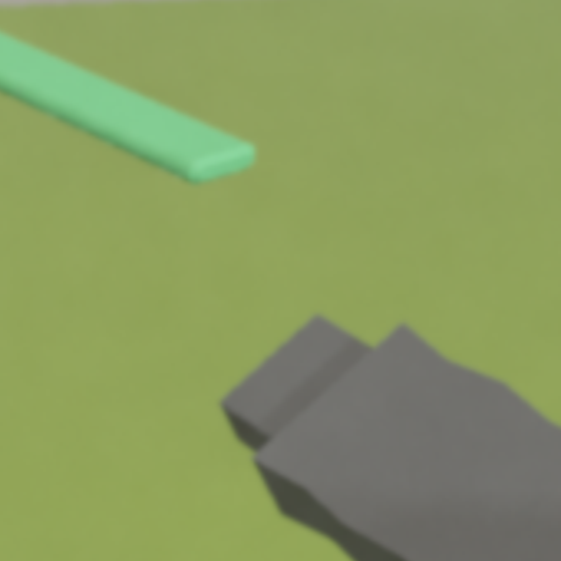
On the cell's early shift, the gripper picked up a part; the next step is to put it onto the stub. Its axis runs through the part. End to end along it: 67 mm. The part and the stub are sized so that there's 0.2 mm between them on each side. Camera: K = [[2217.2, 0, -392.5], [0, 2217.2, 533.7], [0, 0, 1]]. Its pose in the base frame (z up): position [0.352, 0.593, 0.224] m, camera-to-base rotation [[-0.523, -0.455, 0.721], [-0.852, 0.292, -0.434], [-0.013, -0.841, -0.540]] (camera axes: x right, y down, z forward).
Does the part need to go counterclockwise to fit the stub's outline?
No
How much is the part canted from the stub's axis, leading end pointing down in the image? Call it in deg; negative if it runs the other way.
-4
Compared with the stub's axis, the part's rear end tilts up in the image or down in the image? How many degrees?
4 degrees down
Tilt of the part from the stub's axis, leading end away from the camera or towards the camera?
away
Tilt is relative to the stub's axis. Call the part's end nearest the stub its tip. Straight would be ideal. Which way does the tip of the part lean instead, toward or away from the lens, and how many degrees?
Away from the lens, 3°
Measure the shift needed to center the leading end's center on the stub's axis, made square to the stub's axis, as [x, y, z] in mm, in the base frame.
[0.0, -8.3, 14.0]
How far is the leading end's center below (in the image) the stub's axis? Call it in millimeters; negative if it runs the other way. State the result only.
+16.3
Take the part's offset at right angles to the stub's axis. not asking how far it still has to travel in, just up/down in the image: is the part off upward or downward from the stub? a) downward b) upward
a
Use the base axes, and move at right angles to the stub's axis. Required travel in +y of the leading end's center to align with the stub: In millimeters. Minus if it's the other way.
-8.3
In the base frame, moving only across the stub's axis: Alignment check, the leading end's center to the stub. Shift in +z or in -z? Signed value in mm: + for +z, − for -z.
+14.0
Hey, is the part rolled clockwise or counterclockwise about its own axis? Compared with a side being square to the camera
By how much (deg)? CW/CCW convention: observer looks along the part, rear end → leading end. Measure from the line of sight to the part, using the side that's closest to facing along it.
19 degrees clockwise
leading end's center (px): (276, 377)
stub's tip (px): (226, 166)
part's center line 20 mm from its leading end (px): (422, 473)
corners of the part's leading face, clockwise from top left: (216, 401), (316, 310), (335, 353), (237, 441)
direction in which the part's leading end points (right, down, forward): [-0.45, -0.50, 0.74]
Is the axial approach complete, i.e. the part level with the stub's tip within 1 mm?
no
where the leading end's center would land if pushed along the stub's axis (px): (150, 308)
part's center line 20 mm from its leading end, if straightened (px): (436, 463)
